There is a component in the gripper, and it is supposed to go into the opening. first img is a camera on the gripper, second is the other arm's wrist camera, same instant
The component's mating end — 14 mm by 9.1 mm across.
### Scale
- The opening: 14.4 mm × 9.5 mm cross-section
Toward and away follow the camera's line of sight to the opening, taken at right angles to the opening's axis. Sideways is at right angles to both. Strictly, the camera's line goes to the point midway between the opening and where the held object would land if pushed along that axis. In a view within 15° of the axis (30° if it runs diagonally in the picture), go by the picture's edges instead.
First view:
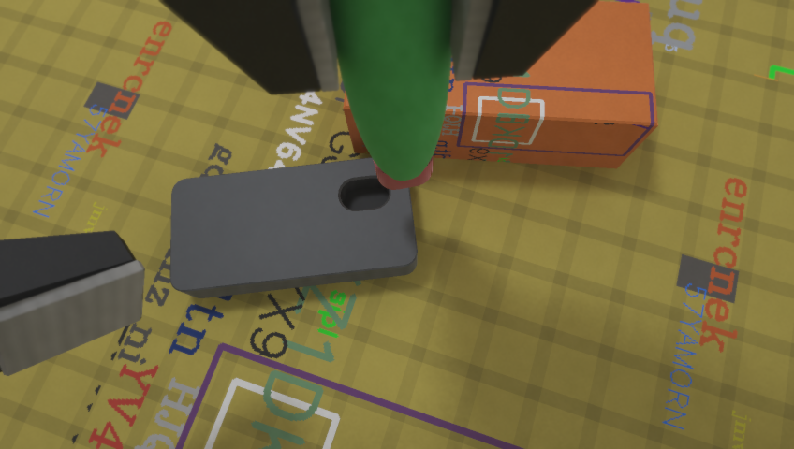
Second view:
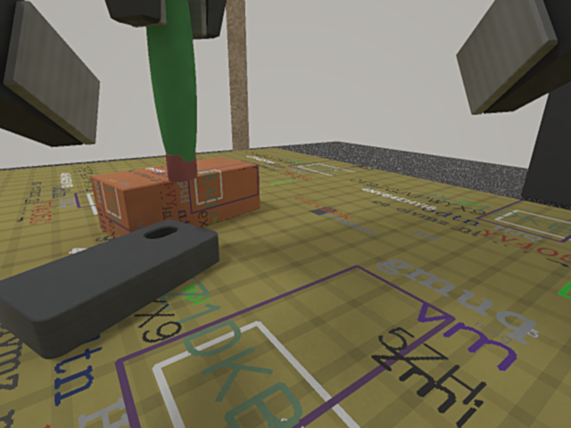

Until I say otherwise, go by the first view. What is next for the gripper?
Tilt the component's tail end 2 degrees farther from the camera, pivoting on its lower end. Twist it 4 degrees clockwise, as seen from its tail end. Move the component 11.6 mm left and 4.4 mm farther from the camera. Then slide it straight in.
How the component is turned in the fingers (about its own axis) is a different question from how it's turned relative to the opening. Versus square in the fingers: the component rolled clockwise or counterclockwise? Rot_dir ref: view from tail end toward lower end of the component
counterclockwise
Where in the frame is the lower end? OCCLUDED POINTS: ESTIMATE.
[404, 171]
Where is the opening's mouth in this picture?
[364, 193]
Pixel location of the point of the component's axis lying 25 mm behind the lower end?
[400, 128]
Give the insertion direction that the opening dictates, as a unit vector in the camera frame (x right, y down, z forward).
[0.03, 0.29, 0.96]
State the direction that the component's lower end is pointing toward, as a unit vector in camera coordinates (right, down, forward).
[0.04, 0.25, 0.97]
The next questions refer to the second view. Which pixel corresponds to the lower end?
[183, 178]
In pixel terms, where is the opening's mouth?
[161, 232]
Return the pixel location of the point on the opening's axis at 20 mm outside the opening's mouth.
[155, 187]
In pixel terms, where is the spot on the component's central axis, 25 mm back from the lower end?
[177, 119]
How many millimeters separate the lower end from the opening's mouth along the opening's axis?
22.3 mm
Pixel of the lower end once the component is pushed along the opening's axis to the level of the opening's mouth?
[188, 225]
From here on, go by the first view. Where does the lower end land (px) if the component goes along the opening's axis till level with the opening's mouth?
[405, 201]
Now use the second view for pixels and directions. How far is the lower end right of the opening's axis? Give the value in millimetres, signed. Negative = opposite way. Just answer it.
11.6
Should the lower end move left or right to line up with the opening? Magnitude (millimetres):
11.6 mm left
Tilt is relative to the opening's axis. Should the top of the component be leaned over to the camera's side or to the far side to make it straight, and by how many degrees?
To the far side, 2 degrees.
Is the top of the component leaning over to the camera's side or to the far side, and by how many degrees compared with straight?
To the camera's side, 2 degrees.
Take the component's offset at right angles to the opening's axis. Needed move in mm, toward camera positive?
4.3 mm
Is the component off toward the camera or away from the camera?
away from the camera
